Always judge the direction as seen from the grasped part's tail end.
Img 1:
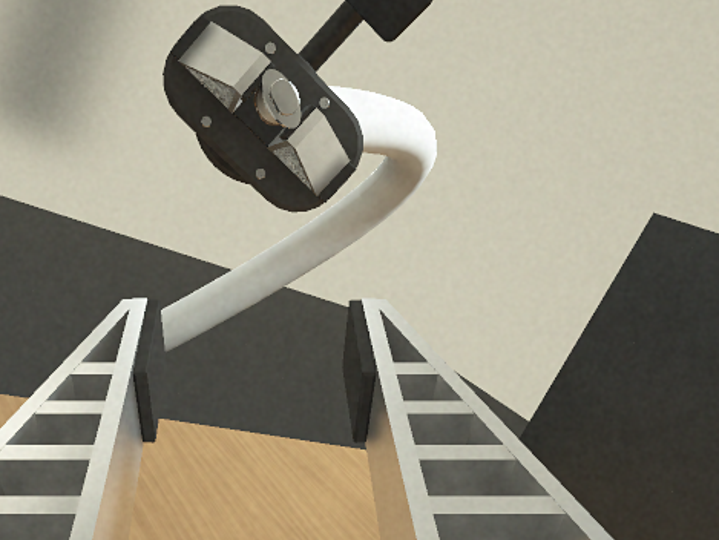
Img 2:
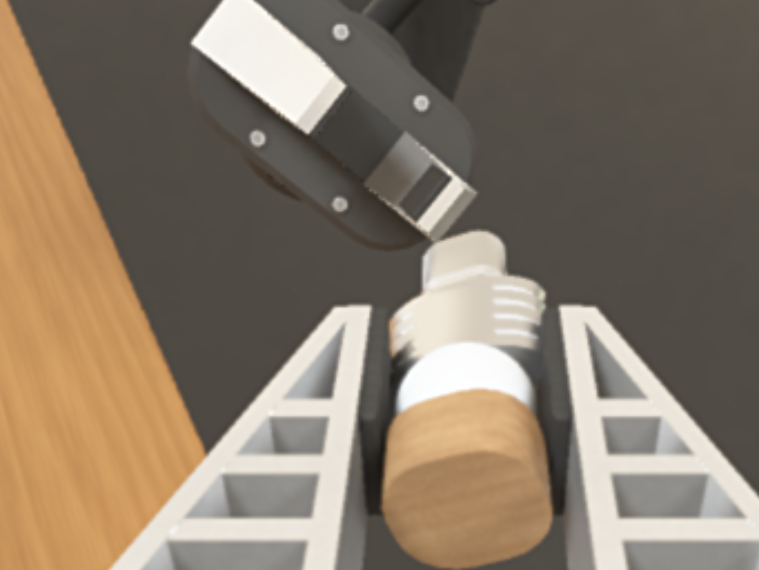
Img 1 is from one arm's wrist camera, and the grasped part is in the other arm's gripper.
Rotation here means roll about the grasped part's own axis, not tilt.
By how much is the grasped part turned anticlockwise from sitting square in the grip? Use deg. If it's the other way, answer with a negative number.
18.8

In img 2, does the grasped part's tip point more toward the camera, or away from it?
away
